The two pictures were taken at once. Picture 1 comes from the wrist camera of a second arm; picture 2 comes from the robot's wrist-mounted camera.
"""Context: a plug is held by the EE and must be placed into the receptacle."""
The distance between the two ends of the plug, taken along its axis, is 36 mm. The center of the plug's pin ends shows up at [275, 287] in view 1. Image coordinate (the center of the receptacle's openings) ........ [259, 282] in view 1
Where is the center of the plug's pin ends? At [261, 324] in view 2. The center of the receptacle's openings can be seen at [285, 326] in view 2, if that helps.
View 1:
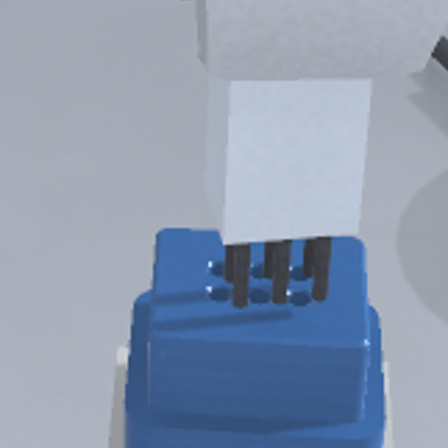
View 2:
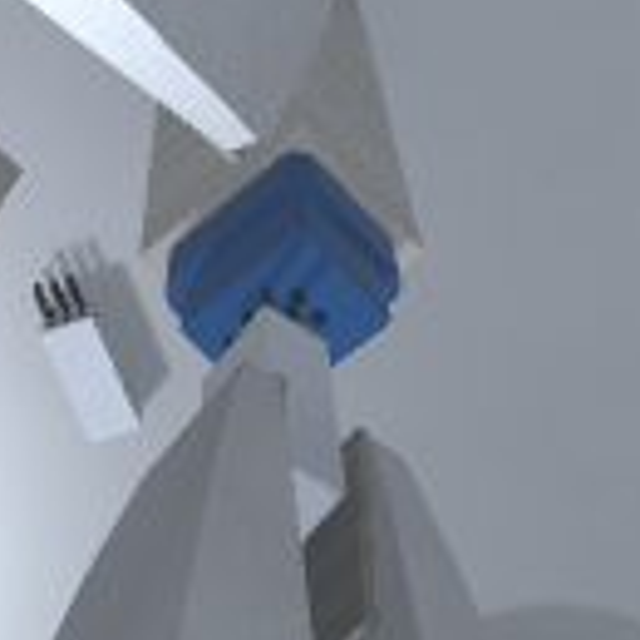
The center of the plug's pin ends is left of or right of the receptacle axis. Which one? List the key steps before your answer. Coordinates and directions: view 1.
Leading end at [275, 287], receptacle at [259, 282]
Gap along the axis ≈ 1.6 mm
Pushed straight in, it lands at [274, 301]
Its miss has a component of 15.8 px right
Scale that way ≈ 11.45 px/mm
Offset = 15.8 / 11.45 = 1.4 mm
So: right

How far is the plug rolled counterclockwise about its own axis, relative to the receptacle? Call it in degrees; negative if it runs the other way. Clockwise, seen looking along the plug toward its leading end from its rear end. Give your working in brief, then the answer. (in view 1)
Across its leading end, its midline runs from [230, 291] to [320, 283]
Matched to the receptacle, that would run from [229, 285] to [321, 289]
So it's rolled about 13° counterclockwise
So: 13

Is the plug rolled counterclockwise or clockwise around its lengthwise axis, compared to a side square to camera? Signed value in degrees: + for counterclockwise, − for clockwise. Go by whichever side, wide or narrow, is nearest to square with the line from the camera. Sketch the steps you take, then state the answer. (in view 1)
Across its leading end, its midline runs from [230, 291] to [320, 283]
Square to the camera, that would run from [229, 283] to [321, 291]
So it's rolled about 15° counterclockwise
So: 15

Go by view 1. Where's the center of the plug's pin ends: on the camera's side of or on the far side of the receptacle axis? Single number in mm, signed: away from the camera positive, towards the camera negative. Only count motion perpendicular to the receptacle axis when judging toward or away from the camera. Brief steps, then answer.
View 1: leading end at [275, 287], receptacle at [259, 282]
View 2: leading end at [261, 324], receptacle at [285, 326]
Let g be the gap along the axis, d the offset away from view 1's camera, and s the offset to the right in view 1
s ≈ 1.4 mm
In view 1 it looks -0.3 mm out along the axis: 0.78 g + 0.62 d = -0.3
In view 2 it looks -2.6 mm across the axis (right is positive): 0.58 d - 0.81 s = -2.6
Solving: g = 1.6 mm, d = -2.5 mm
So: -2.5

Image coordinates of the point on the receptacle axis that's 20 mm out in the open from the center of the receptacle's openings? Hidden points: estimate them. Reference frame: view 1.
[270, 95]

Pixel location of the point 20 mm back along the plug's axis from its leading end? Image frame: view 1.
[287, 95]

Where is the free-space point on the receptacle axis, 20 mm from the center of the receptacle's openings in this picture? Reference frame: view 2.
[291, 421]

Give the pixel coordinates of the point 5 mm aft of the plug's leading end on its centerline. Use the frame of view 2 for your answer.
[262, 347]

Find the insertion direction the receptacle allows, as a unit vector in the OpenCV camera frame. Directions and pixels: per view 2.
[0.06, -0.44, 0.90]

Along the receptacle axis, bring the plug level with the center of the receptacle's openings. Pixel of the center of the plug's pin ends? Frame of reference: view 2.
[261, 317]
